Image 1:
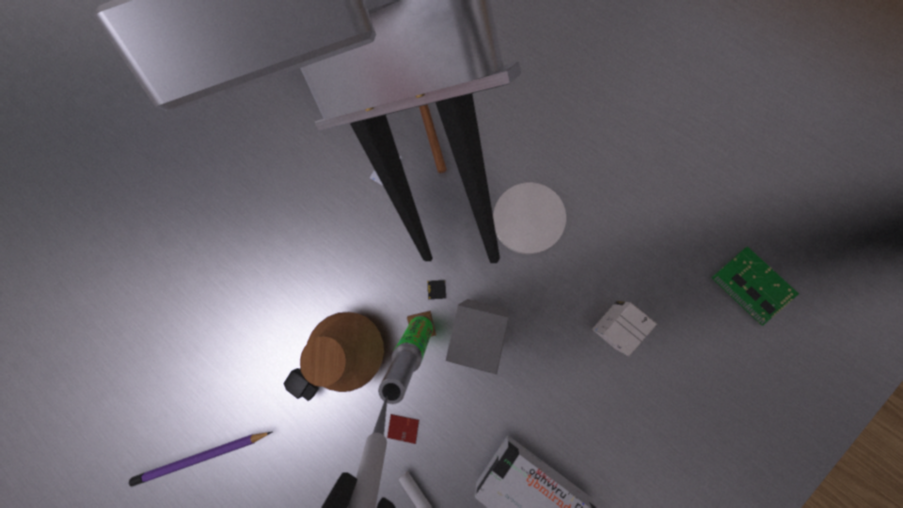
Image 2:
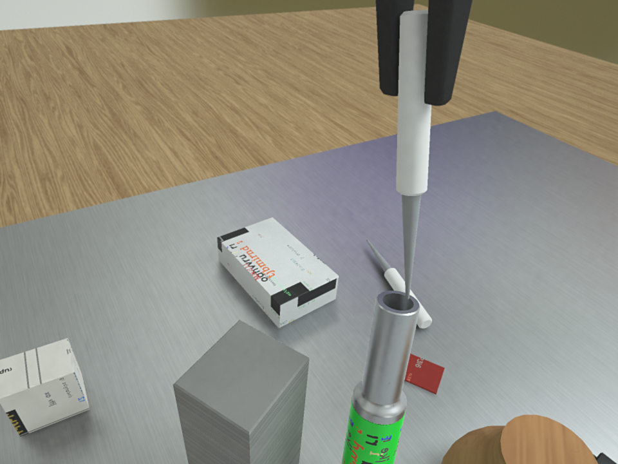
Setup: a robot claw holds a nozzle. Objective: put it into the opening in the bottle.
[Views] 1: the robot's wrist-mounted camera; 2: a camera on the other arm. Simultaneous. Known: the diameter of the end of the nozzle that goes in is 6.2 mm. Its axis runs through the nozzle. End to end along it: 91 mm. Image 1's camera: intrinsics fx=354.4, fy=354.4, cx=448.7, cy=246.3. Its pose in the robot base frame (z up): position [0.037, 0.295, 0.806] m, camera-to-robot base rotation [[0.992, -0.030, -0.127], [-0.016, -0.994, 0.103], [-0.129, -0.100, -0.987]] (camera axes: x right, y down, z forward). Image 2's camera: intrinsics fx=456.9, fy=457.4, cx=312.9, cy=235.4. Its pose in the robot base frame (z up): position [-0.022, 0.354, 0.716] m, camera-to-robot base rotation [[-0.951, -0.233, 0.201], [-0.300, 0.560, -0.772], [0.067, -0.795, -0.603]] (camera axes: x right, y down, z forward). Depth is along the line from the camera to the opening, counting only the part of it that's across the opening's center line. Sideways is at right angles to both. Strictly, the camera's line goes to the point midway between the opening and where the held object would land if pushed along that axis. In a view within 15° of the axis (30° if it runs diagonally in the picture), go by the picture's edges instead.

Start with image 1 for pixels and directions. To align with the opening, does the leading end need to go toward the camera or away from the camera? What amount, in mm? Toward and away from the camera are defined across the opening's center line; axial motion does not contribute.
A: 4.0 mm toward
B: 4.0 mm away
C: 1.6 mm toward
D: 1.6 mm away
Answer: A

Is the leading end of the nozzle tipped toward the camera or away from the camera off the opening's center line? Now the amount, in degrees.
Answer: 4.0° away

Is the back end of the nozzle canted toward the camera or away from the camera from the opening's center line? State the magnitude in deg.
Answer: 4.0° toward
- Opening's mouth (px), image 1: (391, 391)
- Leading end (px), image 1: (386, 397)
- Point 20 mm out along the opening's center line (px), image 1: (382, 411)
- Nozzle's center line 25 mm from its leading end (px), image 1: (380, 423)
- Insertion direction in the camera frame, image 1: [0.08, -0.11, 0.99]
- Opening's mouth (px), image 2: (398, 301)
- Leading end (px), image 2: (407, 298)
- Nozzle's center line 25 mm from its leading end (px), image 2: (409, 233)
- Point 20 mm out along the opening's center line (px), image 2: (407, 250)
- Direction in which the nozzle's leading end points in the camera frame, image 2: [0.05, 0.92, 0.39]
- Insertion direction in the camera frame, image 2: [-0.08, 0.90, 0.42]
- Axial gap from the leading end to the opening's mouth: 0.2 mm
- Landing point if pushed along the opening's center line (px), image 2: (407, 299)
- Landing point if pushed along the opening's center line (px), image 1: (386, 396)

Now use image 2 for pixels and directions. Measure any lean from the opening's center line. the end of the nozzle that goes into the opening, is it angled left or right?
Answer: right
